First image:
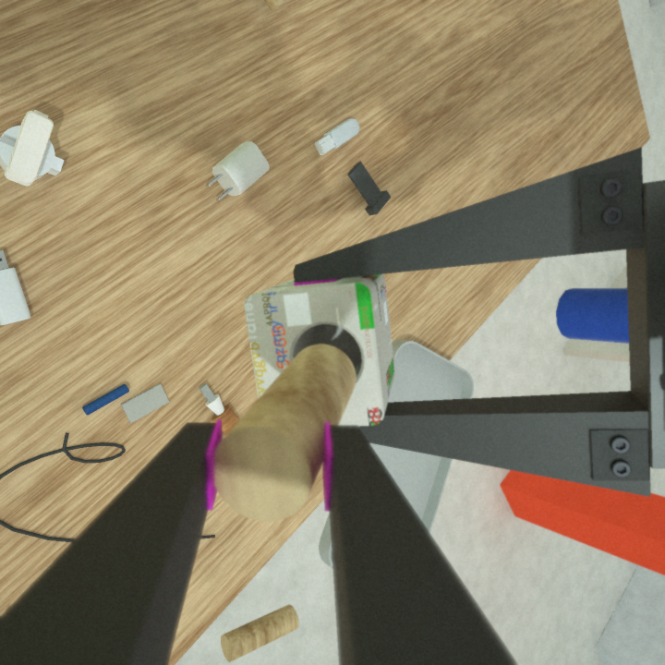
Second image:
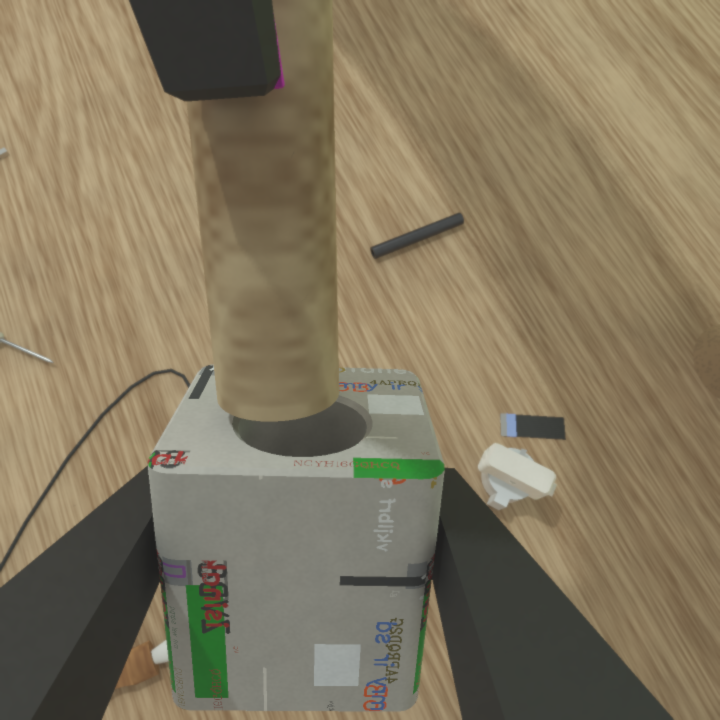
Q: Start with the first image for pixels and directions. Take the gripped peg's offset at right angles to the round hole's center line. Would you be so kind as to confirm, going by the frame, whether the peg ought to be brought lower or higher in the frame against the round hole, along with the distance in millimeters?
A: Higher, 4.5 mm
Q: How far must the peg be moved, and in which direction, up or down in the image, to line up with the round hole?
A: 4.5 mm up
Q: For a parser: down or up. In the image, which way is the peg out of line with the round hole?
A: down
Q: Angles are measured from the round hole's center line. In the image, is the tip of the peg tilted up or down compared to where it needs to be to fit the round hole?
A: up
